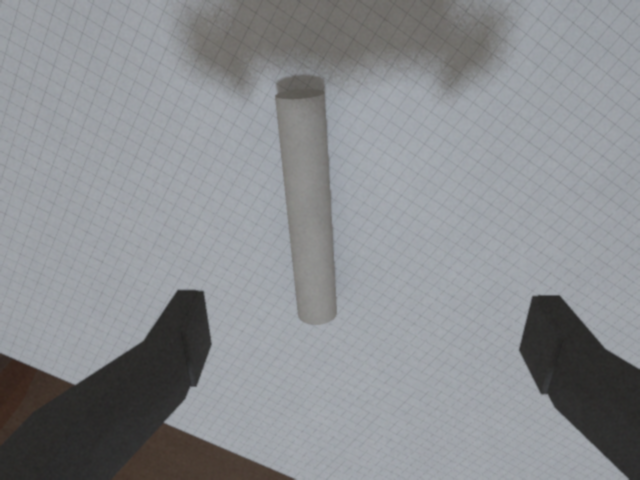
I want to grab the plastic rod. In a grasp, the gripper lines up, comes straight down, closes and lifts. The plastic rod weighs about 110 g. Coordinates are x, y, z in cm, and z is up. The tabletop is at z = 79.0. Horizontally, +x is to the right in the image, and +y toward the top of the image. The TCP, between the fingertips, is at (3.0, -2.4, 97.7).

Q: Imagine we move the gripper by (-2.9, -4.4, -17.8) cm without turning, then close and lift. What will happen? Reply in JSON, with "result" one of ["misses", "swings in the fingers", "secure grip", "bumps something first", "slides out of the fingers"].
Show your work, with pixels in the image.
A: Open fingertips: (235, 214) and (384, 216)
Their height above the table: 0.9 cm
Way in: clear.
The fingers overlap it by 2.2 cm from their tips.
Width at the pads: 3.1 cm
Once gripped, the pads press on it head-on.
Weight: about 110 g
Center of mass: (309, 216), 0.2 cm horizontally from the middle of where it's gripped
The pads can hold that.
Answer: {"result": "secure grip"}
